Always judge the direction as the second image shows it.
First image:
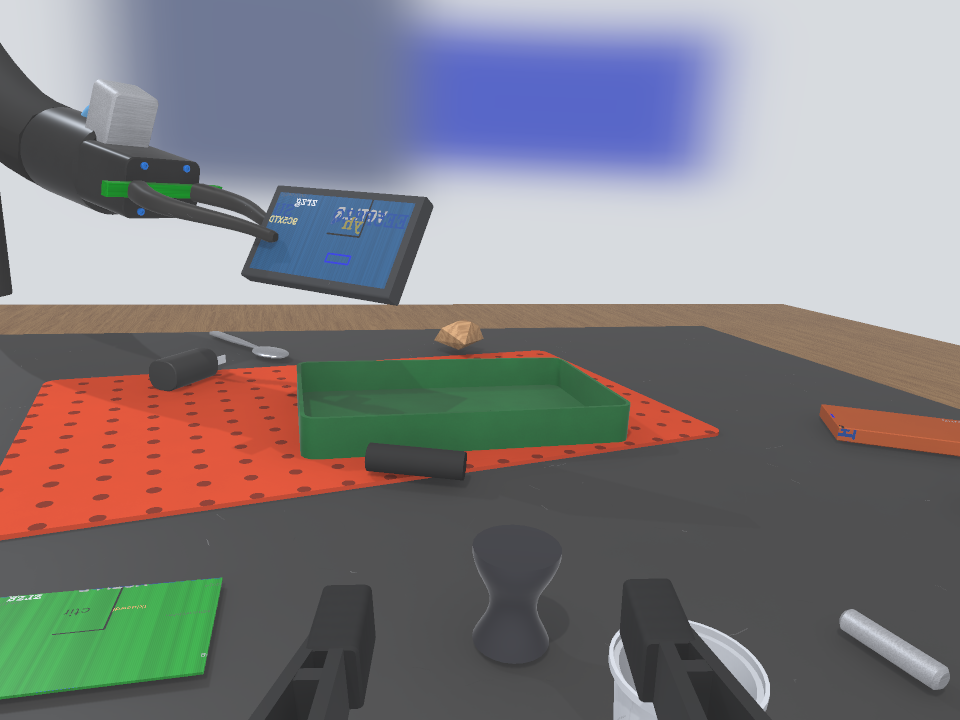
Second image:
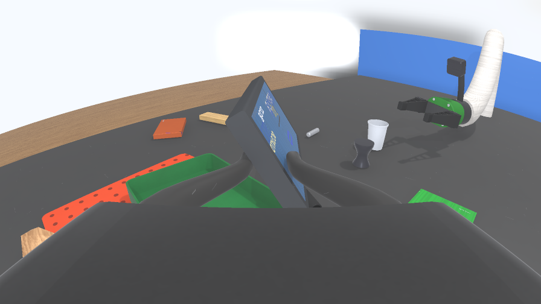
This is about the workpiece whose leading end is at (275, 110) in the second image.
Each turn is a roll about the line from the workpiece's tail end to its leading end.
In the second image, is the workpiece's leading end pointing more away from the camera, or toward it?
away
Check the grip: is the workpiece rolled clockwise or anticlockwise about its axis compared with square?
anticlockwise
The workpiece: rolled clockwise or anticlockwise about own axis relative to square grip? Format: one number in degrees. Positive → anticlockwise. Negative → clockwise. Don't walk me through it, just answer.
30.7
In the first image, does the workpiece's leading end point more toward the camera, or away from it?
toward
